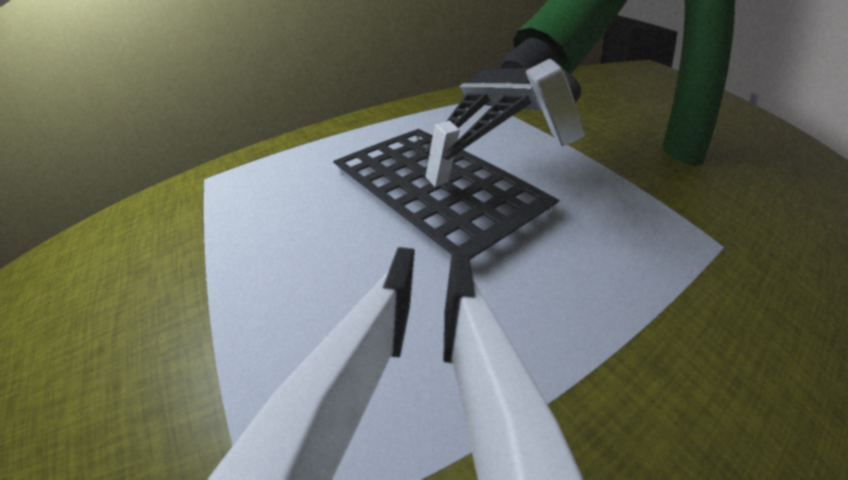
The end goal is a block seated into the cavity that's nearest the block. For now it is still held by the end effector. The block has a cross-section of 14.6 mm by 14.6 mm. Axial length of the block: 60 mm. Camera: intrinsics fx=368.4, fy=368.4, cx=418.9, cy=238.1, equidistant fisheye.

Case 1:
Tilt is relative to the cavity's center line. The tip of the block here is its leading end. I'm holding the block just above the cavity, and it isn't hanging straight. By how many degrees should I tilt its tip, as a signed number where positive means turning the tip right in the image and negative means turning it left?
10°

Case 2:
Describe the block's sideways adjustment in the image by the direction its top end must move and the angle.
Left, 10°

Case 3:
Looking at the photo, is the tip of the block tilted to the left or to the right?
To the left.

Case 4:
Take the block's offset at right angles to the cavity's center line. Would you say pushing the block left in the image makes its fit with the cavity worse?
Yes

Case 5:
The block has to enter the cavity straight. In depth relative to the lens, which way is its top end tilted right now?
Toward the lens

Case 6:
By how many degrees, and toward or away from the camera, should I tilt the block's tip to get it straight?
12 degrees, toward the camera.
